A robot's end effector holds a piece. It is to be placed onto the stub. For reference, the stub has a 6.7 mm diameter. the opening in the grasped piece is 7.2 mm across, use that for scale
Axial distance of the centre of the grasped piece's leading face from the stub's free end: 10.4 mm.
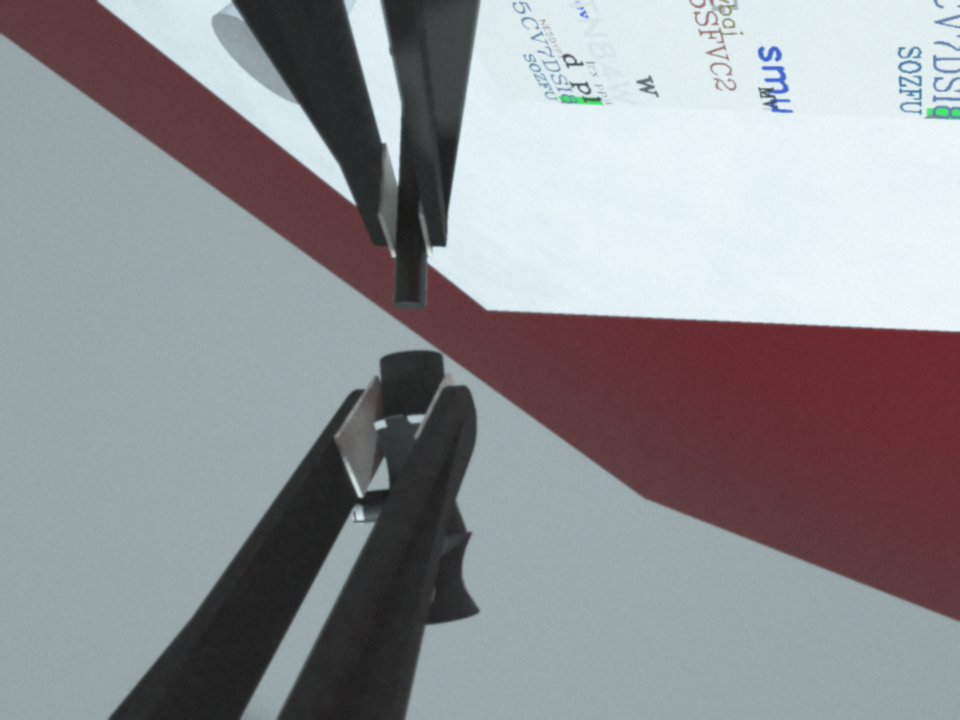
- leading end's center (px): [411, 357]
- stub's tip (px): [409, 305]
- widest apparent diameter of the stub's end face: 33 px
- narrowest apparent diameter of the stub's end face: 8 px
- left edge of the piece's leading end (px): [379, 359]
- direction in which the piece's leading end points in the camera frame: [-0.10, -0.97, 0.20]
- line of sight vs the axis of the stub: 77°
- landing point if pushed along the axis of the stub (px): [413, 307]
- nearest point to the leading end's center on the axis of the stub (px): [408, 355]
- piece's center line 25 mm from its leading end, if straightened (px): [407, 481]
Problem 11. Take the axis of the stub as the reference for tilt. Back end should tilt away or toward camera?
away
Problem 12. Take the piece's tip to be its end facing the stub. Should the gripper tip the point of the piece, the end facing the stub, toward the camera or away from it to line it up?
Toward the camera
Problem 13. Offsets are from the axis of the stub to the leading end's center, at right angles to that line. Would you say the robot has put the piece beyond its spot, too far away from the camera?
Yes
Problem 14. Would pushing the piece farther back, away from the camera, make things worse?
Yes
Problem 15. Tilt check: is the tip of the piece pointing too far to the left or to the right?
left
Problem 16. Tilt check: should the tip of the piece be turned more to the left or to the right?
right
